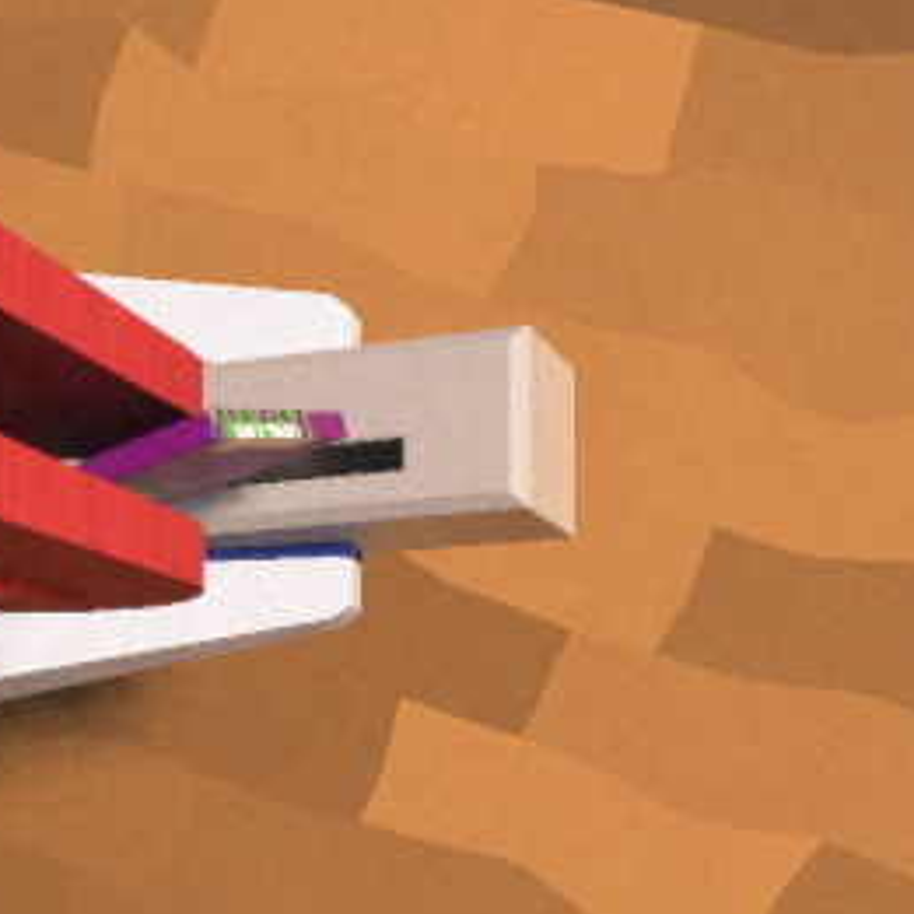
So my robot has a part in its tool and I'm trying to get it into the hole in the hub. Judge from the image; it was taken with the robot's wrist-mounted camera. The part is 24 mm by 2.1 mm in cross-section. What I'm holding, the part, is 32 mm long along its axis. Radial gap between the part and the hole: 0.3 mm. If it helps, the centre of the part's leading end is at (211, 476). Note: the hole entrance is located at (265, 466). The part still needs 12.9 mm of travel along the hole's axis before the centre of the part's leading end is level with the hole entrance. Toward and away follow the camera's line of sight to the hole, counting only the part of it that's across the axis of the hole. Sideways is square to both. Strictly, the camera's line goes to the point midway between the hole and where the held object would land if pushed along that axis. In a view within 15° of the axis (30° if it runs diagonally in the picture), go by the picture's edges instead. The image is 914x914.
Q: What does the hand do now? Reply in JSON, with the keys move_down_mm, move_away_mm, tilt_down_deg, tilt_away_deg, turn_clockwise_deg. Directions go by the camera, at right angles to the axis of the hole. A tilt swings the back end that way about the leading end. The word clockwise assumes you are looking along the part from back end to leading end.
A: {"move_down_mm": -2.7, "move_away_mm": 1.5, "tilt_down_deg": -9, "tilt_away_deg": 8, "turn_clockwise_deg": 15}

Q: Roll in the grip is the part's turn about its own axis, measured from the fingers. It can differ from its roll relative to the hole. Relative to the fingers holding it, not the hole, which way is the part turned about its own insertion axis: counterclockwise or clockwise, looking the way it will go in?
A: Counterclockwise

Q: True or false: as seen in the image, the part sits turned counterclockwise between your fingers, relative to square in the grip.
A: True
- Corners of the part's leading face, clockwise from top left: (81, 514), (341, 411), (349, 436), (89, 537)
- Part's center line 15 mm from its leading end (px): (147, 480)
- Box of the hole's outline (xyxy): [137, 436, 401, 495]
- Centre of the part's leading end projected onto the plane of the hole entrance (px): (266, 502)
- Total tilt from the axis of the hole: 11 degrees
